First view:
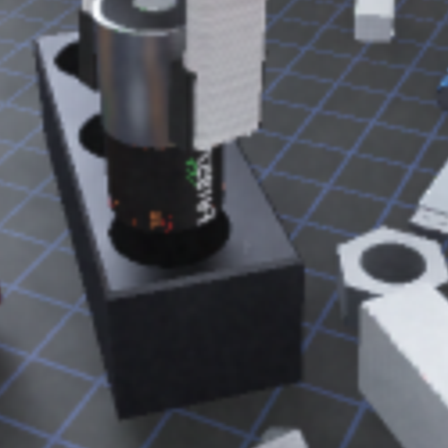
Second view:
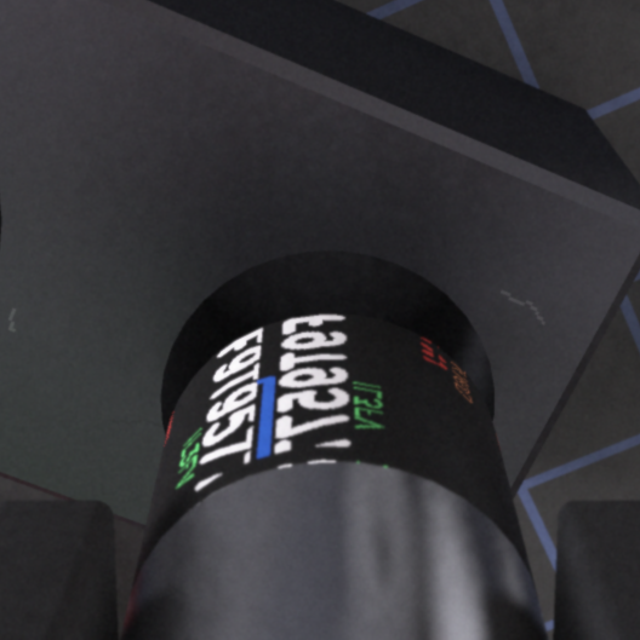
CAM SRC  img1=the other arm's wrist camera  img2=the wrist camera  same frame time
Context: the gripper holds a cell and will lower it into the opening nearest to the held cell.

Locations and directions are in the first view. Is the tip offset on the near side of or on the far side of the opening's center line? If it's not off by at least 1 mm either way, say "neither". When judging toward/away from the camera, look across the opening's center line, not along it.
neither
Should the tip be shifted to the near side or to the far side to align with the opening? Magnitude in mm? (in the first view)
Far side, 0.5 mm
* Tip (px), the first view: x=166, y=197
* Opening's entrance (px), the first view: x=169, y=229
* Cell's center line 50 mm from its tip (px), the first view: x=157, y=41
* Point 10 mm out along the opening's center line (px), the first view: x=167, y=200
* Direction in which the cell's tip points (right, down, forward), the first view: [0.04, 0.88, 0.47]
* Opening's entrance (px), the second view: x=328, y=406
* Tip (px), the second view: x=331, y=465
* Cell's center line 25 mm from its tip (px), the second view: x=333, y=626
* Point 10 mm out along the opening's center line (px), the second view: x=328, y=454
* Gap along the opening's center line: 11.3 mm
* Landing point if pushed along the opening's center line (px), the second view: x=330, y=410
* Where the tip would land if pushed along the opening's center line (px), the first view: x=168, y=230
